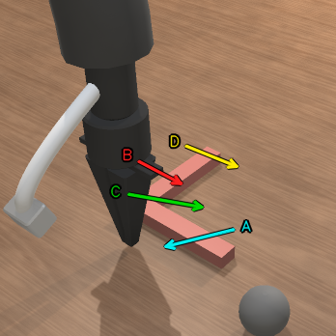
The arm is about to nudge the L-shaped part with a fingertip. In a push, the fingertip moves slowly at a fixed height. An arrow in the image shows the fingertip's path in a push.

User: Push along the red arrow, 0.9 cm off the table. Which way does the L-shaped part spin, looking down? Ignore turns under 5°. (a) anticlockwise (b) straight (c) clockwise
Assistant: c
